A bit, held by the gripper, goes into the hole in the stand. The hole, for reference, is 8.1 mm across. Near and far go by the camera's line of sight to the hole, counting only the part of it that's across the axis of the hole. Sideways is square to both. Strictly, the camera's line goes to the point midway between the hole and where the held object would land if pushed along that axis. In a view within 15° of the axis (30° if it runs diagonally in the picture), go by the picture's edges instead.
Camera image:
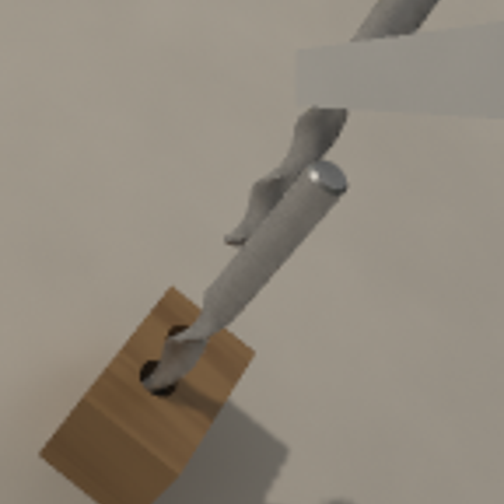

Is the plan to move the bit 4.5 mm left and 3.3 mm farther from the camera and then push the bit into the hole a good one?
Not yet. That move goes the wrong way. Tilt the bit's back end 3° right and 4° farther from the camera, pivoting on its leading end. Shift the bit 4.5 mm right and 3.3 mm farther from the camera. Then push it straight in.
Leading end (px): (240, 238)
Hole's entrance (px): (184, 342)
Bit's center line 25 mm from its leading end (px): (299, 153)
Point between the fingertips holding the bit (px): (331, 78)
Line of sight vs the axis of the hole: 42°
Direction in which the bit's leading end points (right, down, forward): [-0.42, 0.65, 0.63]
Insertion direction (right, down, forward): [-0.49, 0.66, 0.58]
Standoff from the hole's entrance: 34.4 mm
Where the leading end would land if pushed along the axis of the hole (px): (160, 337)
